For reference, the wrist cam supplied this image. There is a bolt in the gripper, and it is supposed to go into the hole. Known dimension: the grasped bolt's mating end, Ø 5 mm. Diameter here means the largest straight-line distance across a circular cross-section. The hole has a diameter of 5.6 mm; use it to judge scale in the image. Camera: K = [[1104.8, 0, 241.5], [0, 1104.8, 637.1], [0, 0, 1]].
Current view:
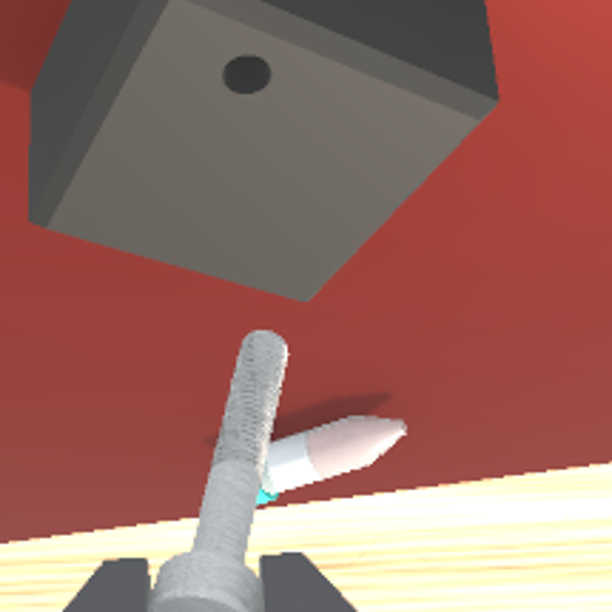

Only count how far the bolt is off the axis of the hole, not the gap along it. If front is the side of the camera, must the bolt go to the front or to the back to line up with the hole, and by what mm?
To the back, 1.0 mm.
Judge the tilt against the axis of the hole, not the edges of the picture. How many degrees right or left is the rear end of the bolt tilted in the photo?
11° left.
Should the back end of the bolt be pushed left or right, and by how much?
Right, 11°
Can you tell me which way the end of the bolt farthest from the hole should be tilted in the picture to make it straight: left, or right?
Right
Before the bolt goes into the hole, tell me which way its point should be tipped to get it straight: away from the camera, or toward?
Toward
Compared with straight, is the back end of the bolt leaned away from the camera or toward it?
Toward the camera
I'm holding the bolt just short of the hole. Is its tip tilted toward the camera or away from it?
Away from the camera.
